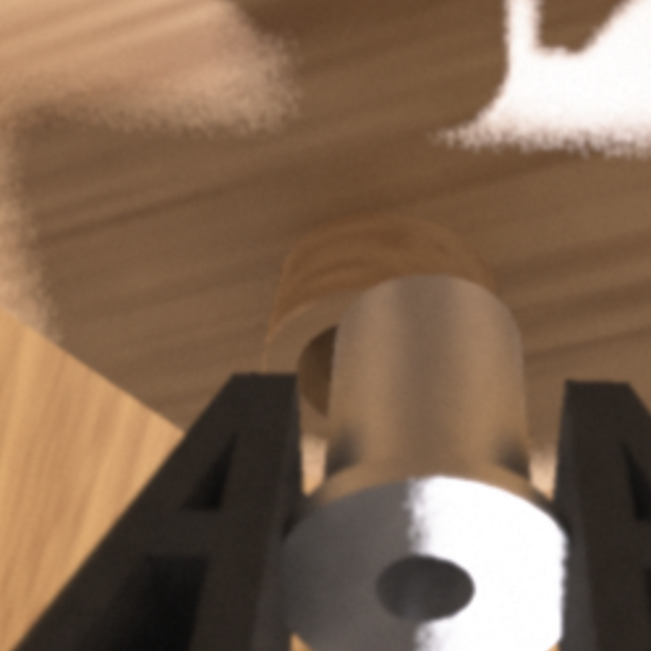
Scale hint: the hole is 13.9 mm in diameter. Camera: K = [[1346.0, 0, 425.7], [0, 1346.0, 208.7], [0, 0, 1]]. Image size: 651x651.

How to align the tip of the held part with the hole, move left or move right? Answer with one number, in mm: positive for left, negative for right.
3.7
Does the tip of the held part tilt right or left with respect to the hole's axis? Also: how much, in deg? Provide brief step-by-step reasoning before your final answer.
Tip at [428, 348]
20 mm back along its center line: [426, 559]
If it were straight, that would be at [408, 574]
The difference has a component of 16.4 px right
At about 16.21 px/mm, that's 16.4 / 16.21 = 1.0 mm
Its rear end leans asin(1.0 / 20) = 3° that way, so its tip points left
Answer: 3 degrees left
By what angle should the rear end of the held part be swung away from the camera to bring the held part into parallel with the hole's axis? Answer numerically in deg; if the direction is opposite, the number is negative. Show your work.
If it were straight, the held part would be seen about 44° from end-on
It's seen about 40° from end-on
Its rear end leans 44 - 40 = 4° towards the camera, so its tip points away from the camera
Answer: 4
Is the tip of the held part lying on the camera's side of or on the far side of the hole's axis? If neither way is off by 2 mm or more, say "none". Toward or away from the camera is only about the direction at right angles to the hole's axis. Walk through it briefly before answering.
Tip at [428, 348], hole at [377, 379]
Gap along the axis ≈ 9.3 mm
Pushed straight in, it lands at [435, 265]
Its miss has a component of 118.7 px towards the camera
Scale that way ≈ 8.86 px/mm
Offset = 118.7 / 8.86 = 13.4 mm
Answer: Camera's side
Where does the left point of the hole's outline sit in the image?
[296, 370]
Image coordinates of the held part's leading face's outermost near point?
[436, 274]
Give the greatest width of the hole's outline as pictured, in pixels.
163
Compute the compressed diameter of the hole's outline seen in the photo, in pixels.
114
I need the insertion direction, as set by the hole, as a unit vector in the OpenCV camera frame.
[0.06, -0.62, 0.78]
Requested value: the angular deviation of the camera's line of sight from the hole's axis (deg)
46
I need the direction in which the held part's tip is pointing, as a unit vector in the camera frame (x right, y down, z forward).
[0.01, -0.56, 0.83]
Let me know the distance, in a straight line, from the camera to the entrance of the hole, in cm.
11.6 cm
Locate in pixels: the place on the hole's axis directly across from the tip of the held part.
[366, 462]
